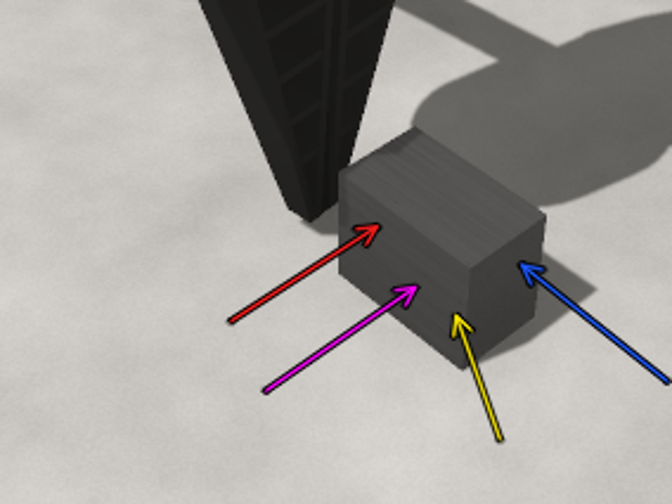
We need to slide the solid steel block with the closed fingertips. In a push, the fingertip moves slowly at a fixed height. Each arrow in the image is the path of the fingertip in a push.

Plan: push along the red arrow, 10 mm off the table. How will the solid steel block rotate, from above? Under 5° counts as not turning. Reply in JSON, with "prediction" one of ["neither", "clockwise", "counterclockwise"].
{"prediction": "clockwise"}

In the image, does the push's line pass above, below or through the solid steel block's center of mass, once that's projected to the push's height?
Above it

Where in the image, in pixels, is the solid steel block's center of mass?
(437, 245)

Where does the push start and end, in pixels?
From (230, 321) to (376, 226)
